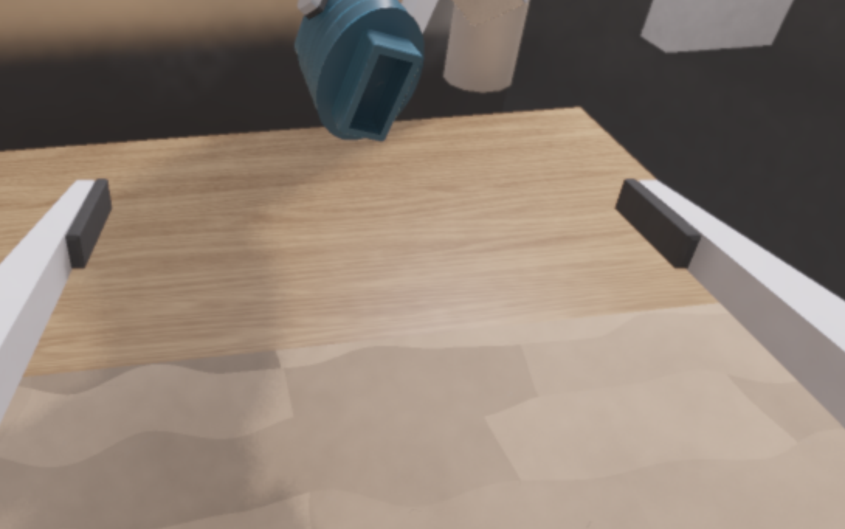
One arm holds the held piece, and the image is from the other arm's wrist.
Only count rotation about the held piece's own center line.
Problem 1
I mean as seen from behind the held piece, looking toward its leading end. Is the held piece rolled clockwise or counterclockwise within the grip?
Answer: clockwise
